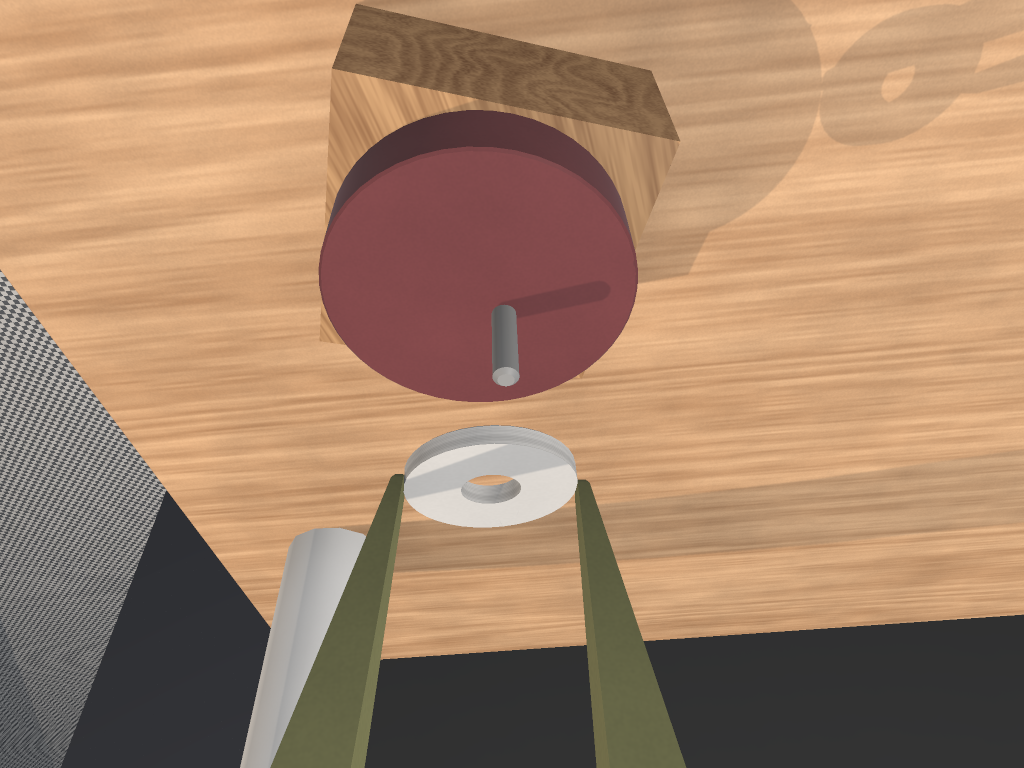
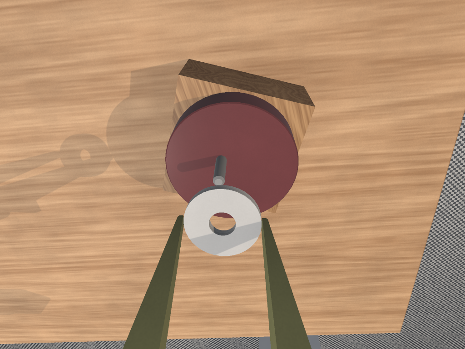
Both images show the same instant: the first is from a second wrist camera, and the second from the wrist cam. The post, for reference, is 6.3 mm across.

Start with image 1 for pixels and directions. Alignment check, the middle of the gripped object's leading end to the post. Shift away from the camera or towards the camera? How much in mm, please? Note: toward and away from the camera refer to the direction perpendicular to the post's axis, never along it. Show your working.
Image 1: leading end at (490, 471), post at (506, 380)
Image 2: leading end at (223, 219), post at (218, 182)
Let g be the gap along the axis, d the offset away from image 1's camera, and s the offset to the right in image 1
s ≈ -3.8 mm
In image 1 it looks 18.4 mm out along the axis: 0.71 g + 0.7 d + 0.01 s = 18.4
In image 2 it looks 16.5 mm out along the axis: 0.55 g - 0.83 d + 0.1 s = 16.5
Solving: g = 27.8 mm, d = -1.9 mm
Answer: Away, 1.9 mm
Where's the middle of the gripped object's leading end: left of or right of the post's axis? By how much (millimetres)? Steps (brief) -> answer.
Leading end at (490, 471), post at (506, 380)
Gap along the axis ≈ 27.9 mm
Pushed straight on, it lands at (489, 374)
Its miss has a component of 16.5 px left
Scale that way ≈ 4.3 px/mm
Offset = 16.5 / 4.3 = 3.8 mm
Answer: Left, 3.8 mm
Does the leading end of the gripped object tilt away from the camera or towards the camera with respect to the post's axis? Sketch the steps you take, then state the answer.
If it were straight, the gripped object would be seen about 53° from end-on
It's seen about 60° from end-on
Its back end leans 60 - 53 = 7° away from the camera, so its leading end points towards the camera
Answer: Towards
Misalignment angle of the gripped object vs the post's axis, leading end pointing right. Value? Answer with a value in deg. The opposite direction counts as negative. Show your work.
Leading end at (490, 471)
10 mm back along its center line: (492, 516)
If it were straight, that would be at (490, 512)
The difference has a component of 1.6 px right
At about 5.14 px/mm, that's 1.6 / 5.14 = 0.3 mm
Its back end leans asin(0.3 / 10) = 2° that way, so its leading end points left
Answer: -2
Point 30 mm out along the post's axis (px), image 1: (509, 484)
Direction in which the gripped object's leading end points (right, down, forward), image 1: [-0.06, -0.80, 0.59]
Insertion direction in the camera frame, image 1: [-0.03, -0.71, 0.70]
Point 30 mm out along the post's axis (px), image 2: (214, 218)
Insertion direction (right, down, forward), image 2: [0.03, -0.52, 0.85]
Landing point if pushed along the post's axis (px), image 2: (226, 185)
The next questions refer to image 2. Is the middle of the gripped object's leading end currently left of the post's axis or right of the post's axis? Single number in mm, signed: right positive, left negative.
4.0
